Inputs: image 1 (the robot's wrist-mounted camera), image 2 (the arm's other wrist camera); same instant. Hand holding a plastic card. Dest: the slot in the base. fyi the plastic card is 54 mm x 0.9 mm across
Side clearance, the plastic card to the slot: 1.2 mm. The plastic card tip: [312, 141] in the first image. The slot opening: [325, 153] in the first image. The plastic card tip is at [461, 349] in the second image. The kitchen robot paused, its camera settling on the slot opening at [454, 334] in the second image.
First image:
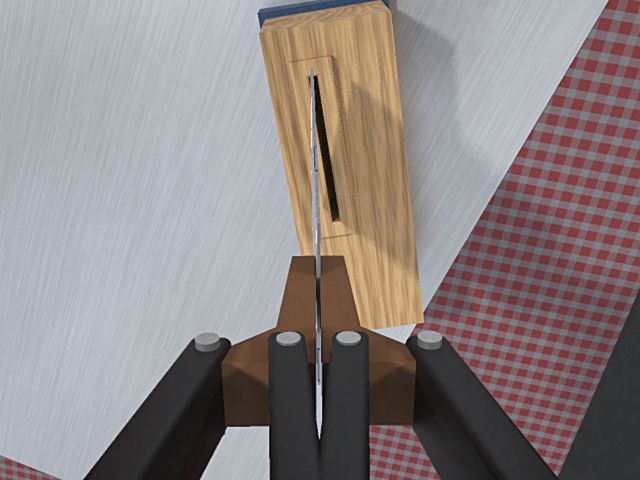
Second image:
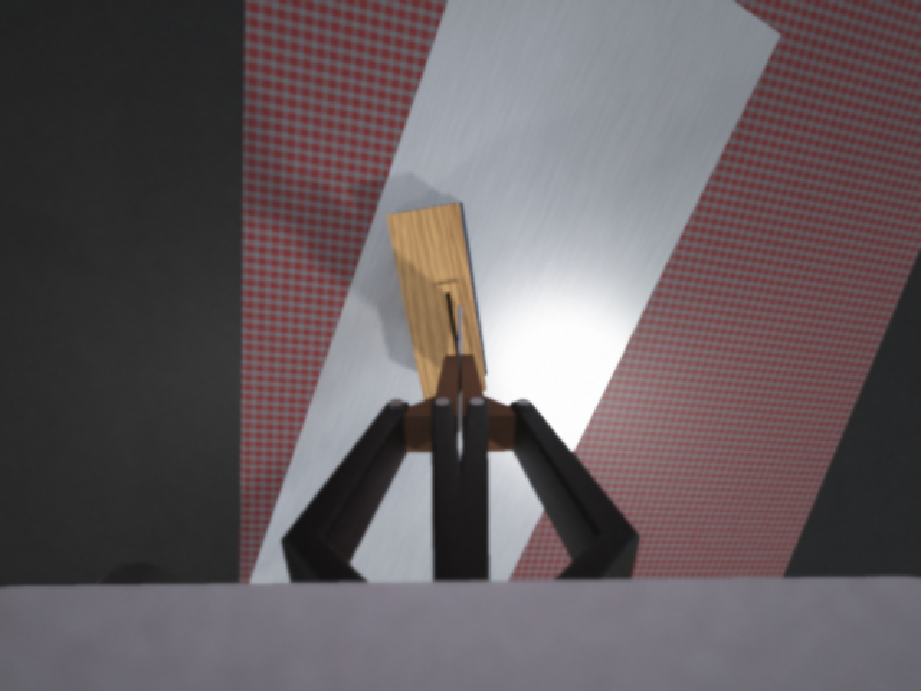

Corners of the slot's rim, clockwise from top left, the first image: [308, 77], [317, 76], [340, 222], [332, 223]
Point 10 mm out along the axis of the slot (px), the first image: [325, 162]
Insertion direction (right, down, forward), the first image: [-0.01, -0.43, 0.90]
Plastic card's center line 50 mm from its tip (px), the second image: [460, 359]
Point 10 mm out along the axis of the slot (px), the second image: [454, 338]
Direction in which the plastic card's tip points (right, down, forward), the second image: [0.02, -0.09, 1.00]
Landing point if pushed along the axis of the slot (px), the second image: [461, 345]
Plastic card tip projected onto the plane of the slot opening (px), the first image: [312, 133]
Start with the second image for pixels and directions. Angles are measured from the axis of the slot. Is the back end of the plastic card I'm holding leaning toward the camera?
Yes.
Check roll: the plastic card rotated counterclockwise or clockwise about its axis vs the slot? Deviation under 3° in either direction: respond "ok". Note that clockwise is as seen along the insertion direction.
Clockwise
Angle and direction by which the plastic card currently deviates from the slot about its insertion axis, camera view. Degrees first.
9° clockwise
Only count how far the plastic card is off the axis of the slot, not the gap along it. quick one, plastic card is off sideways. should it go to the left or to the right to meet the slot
to the left
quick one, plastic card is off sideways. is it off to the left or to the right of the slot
to the right
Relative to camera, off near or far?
Far
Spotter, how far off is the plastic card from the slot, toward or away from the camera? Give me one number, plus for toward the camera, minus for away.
-7 mm
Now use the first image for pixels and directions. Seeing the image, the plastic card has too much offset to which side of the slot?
The left
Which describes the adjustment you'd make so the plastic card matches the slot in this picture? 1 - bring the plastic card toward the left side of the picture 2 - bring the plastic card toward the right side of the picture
2
